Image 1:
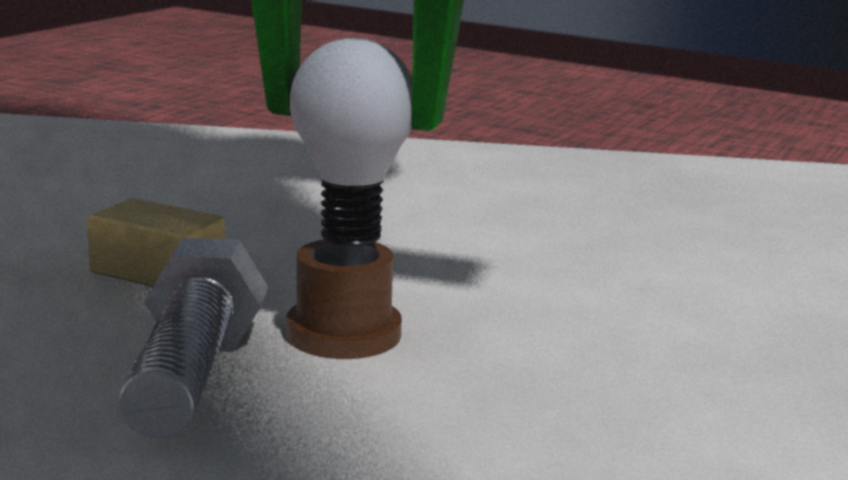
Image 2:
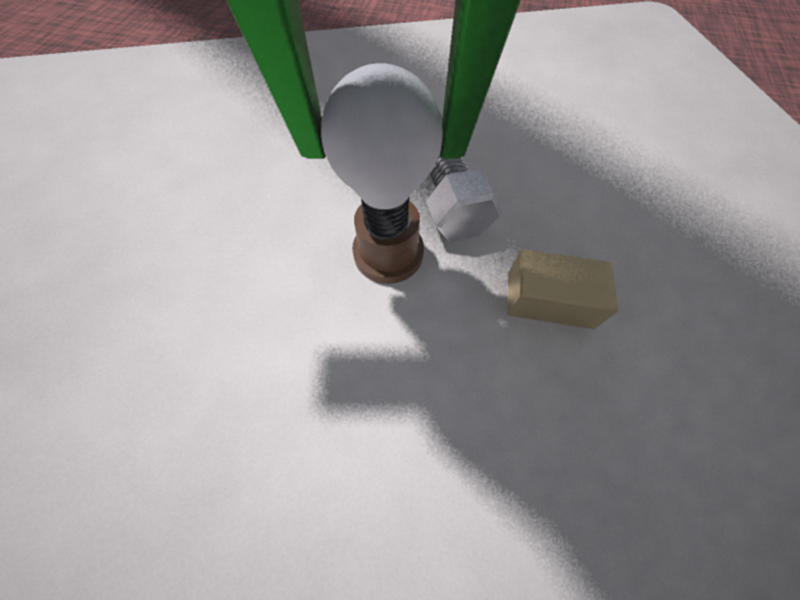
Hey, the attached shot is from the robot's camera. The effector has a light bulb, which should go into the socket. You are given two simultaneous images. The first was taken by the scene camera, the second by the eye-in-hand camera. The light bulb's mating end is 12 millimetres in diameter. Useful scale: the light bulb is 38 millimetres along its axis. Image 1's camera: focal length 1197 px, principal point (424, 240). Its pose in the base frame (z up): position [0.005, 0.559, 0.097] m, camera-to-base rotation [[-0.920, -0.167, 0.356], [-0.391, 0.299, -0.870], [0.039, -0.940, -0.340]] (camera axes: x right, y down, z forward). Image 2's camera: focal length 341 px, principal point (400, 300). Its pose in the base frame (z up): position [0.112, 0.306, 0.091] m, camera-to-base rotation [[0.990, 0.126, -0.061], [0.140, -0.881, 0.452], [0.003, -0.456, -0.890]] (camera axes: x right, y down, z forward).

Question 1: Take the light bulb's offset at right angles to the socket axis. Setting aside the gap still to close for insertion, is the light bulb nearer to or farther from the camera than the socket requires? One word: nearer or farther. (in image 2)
nearer
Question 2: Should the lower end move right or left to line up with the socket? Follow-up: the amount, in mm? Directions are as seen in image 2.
0.2 mm right
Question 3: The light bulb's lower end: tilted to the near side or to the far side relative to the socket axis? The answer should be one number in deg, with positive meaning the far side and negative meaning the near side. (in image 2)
1
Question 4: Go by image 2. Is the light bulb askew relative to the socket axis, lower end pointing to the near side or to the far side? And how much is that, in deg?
1° to the far side
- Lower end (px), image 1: (351, 236)
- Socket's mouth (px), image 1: (345, 254)
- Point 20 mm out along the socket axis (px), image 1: (347, 152)
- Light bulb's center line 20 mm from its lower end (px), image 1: (353, 135)
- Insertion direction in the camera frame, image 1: [-0.04, 0.94, 0.34]
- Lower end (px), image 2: (386, 222)
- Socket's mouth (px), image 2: (386, 218)
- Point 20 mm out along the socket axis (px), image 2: (384, 159)
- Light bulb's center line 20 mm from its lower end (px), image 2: (383, 161)
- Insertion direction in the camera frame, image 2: [0.00, 0.46, 0.89]
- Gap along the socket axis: 2.4 mm
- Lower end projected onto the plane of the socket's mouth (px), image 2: (386, 228)
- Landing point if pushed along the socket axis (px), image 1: (350, 248)
